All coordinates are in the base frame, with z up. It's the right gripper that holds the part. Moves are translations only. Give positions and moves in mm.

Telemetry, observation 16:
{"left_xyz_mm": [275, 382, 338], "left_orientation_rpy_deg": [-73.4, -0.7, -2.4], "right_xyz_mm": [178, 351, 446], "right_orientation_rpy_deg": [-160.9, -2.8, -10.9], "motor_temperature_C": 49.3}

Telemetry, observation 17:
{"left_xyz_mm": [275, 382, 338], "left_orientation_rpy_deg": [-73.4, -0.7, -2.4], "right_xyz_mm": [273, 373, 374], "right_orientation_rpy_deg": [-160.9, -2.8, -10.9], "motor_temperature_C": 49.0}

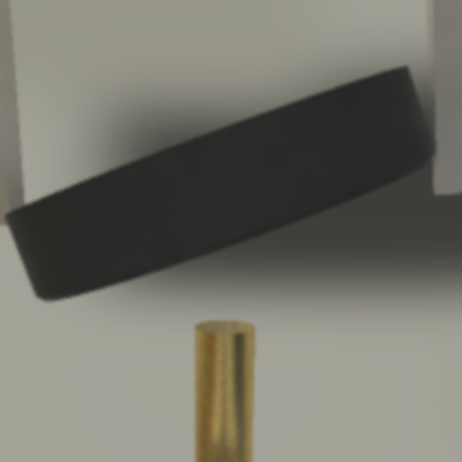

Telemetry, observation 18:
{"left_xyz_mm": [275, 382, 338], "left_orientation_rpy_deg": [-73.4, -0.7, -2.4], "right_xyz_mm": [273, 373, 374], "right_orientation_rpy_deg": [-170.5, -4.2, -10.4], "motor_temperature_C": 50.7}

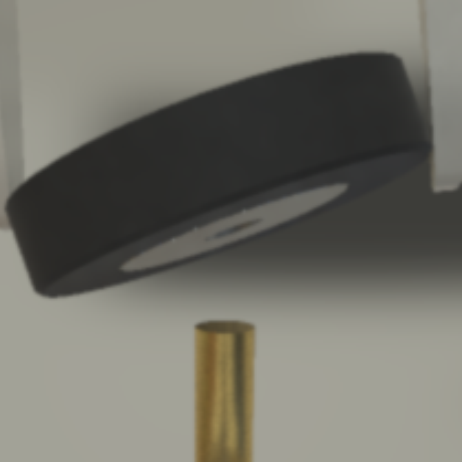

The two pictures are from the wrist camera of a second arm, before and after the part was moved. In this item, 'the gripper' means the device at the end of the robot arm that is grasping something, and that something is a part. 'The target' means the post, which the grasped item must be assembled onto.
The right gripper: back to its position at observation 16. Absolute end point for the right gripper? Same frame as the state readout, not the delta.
[178, 351, 446]
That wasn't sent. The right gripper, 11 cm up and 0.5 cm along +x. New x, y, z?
[278, 373, 484]
